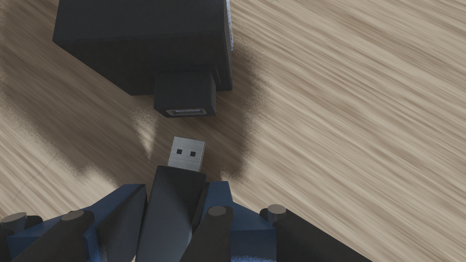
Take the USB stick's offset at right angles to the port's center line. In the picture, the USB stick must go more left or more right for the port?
More left
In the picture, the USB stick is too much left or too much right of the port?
Too much right
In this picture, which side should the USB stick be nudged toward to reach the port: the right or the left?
It should be nudged toward the left.
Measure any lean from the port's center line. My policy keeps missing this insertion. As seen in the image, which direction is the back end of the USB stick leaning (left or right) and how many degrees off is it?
Left, 11.4 degrees
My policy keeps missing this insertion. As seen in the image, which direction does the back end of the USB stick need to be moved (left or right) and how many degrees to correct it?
Right, 11.4 degrees
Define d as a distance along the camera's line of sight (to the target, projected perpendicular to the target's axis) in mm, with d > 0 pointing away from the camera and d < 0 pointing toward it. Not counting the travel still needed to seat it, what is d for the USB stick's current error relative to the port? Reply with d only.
4.8
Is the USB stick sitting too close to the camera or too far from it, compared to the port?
Too far
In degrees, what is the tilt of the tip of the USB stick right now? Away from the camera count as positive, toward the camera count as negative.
-3.3°
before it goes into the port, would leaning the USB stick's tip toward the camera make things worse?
yes
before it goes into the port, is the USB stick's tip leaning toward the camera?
yes
